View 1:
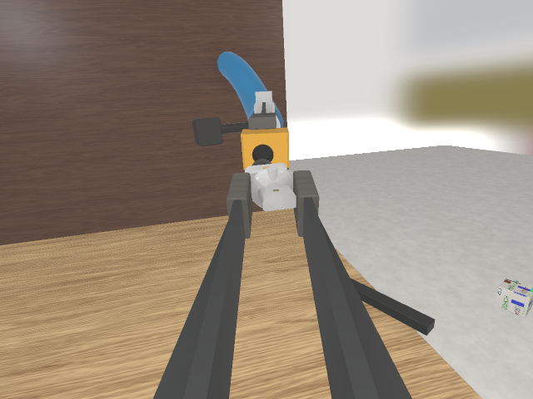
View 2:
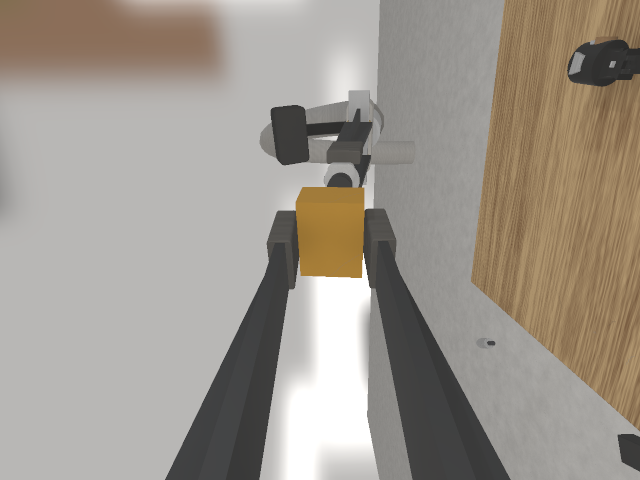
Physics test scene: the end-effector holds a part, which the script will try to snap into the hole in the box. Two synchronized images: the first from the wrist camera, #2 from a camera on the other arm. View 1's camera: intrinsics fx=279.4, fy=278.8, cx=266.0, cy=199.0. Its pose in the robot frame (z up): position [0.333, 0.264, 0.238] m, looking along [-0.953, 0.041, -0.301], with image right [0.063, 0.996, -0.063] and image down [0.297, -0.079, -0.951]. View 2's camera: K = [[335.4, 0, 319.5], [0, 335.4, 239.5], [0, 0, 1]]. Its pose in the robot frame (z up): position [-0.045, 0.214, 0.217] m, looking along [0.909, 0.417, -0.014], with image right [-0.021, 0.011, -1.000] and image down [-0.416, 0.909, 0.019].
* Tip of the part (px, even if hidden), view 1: (261, 169)
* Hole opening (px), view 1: (262, 154)
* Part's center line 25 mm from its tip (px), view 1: (269, 183)
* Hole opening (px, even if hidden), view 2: (338, 217)
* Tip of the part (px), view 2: (339, 188)
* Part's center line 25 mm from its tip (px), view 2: (341, 182)
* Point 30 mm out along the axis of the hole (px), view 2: (341, 195)
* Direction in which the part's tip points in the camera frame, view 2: [-0.11, 0.31, -0.94]
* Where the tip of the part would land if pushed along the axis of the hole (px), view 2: (334, 217)
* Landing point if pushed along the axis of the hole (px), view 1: (262, 152)

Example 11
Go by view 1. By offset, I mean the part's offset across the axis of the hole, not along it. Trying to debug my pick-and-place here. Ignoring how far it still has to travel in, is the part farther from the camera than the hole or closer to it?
Closer

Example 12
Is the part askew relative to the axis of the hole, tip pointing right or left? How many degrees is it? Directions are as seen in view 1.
11 deg left

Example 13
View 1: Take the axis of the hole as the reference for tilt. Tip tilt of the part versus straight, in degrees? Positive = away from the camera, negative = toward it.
+2°

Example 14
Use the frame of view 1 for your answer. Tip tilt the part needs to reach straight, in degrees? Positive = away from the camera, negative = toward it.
-2°
